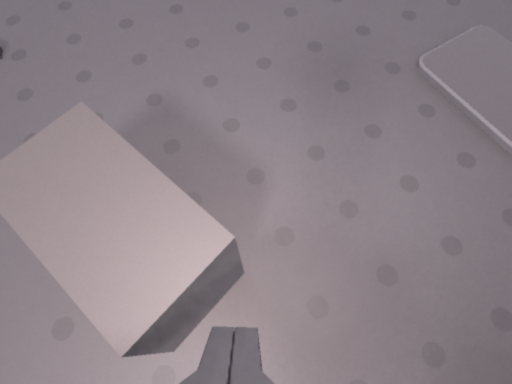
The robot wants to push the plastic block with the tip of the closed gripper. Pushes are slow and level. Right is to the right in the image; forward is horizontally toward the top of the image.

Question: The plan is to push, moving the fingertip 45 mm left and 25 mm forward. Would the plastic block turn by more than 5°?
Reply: Yes
